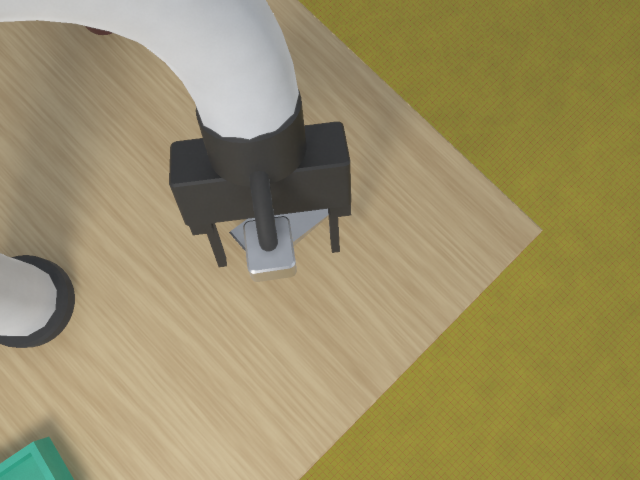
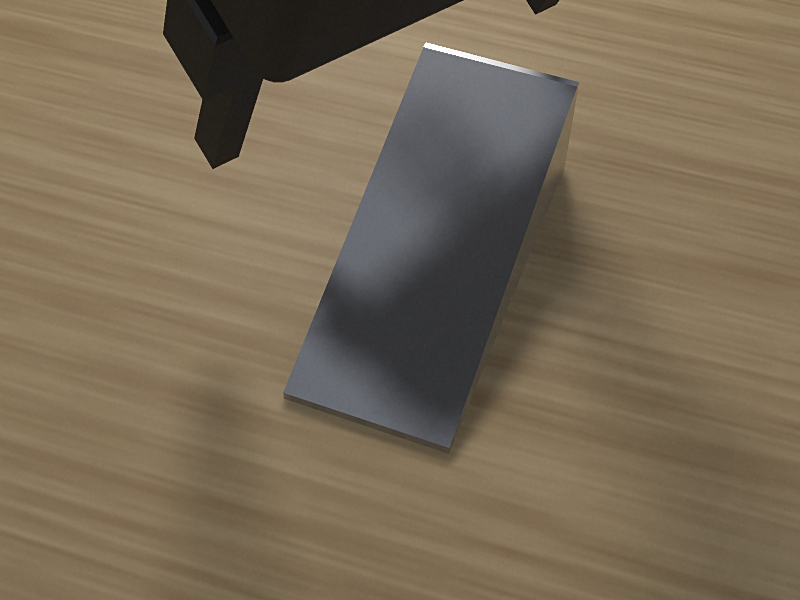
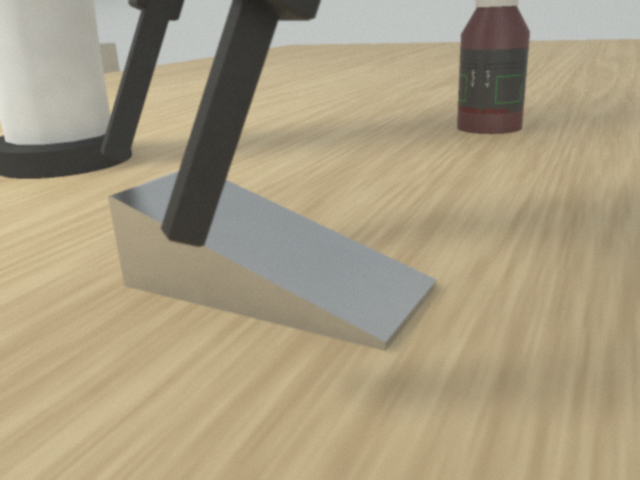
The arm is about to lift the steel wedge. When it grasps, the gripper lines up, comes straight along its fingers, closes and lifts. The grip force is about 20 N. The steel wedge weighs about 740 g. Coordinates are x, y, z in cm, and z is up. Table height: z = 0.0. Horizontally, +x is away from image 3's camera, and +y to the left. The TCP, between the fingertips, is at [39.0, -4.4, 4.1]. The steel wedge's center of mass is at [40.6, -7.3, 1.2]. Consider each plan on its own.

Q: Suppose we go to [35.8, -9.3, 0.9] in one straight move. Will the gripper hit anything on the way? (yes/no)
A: yes

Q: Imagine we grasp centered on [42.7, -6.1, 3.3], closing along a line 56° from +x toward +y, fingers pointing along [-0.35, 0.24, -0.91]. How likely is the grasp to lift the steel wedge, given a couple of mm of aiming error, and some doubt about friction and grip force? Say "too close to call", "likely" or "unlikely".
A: unlikely

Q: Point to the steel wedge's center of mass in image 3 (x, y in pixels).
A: [239, 250]

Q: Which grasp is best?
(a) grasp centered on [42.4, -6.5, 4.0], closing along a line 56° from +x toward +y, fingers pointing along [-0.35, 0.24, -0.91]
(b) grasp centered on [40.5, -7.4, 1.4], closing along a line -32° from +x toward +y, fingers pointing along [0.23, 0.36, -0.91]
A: (b)

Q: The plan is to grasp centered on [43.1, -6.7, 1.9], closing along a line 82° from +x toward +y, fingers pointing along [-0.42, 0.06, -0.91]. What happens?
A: It slips out as the fingers close.

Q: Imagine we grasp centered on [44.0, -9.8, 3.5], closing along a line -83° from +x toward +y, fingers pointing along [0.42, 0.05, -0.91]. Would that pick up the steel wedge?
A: No.
